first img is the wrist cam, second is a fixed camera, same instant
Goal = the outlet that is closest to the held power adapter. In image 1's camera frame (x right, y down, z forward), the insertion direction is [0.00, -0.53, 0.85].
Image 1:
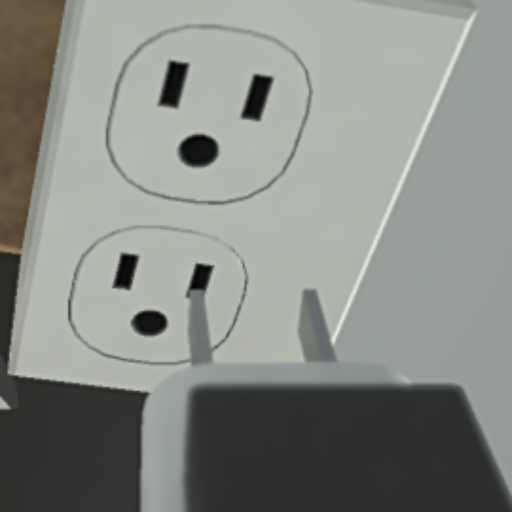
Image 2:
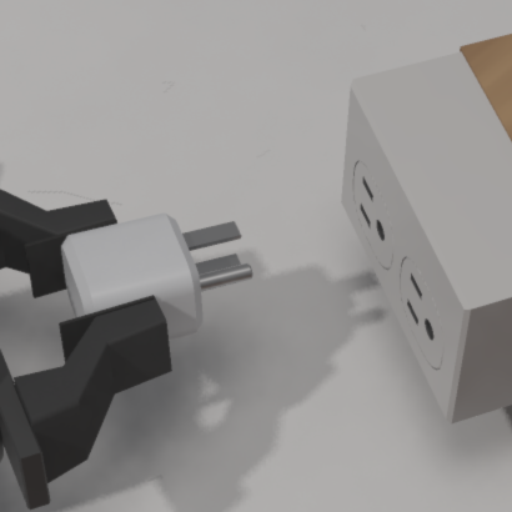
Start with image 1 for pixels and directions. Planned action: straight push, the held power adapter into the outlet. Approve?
No. Turn the held power adapter 11° clockwise, as seen from its back end. Move the held power adapter 0.0006 m left and 0.0043 m closer to the camera. Then slide it straight in.

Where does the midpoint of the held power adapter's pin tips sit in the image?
(247, 341)

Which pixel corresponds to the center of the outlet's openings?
(207, 119)

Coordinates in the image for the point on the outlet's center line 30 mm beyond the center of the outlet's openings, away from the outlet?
(228, 252)

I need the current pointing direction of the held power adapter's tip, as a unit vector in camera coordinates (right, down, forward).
[-0.01, -0.50, 0.87]

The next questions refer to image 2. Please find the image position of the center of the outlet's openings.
(373, 215)

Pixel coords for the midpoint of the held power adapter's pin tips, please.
(244, 257)

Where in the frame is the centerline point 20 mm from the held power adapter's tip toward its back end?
(176, 274)

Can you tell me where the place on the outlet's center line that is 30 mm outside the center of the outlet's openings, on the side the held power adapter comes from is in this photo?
(276, 241)

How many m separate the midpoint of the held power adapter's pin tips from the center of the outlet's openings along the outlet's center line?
0.0410 m

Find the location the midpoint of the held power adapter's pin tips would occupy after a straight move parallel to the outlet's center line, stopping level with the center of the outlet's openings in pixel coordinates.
(378, 220)

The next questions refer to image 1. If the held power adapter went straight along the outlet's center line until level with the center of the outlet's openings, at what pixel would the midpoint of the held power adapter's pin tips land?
(214, 141)

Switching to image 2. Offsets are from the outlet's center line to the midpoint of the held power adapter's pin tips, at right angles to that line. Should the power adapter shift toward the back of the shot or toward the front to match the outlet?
Toward the back

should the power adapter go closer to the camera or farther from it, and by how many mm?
farther from the camera, 3.9 mm

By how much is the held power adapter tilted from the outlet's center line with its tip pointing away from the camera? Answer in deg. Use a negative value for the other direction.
-1
